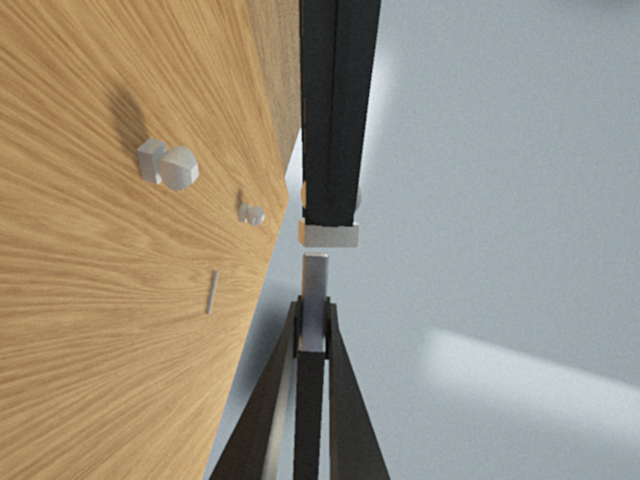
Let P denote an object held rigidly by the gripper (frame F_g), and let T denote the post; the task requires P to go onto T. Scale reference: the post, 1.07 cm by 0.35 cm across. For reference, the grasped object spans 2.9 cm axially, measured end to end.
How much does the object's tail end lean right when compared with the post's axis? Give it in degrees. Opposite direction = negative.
0.0

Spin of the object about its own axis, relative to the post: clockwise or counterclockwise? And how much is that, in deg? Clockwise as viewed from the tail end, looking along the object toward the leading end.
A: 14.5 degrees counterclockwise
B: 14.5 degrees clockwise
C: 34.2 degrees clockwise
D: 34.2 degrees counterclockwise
A

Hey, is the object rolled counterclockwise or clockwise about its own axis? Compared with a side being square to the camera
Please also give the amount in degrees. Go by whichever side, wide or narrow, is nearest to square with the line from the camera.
Counterclockwise, 15.4 degrees

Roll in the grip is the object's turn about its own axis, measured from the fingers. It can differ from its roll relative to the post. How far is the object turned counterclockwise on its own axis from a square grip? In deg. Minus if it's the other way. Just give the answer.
8.3

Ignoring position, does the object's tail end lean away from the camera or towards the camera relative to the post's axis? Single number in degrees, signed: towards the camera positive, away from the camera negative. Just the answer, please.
-0.4
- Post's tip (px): (316, 252)
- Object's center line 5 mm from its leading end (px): (327, 231)
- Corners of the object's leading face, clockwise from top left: (297, 240), (347, 240), (359, 247), (303, 247)
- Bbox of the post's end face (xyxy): [305, 252, 327, 253]
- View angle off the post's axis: 77.2 degrees
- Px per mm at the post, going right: 2.5
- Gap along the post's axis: 4.3 mm
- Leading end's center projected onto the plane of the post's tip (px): (326, 254)
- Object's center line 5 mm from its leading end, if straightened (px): (327, 231)
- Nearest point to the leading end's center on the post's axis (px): (316, 242)
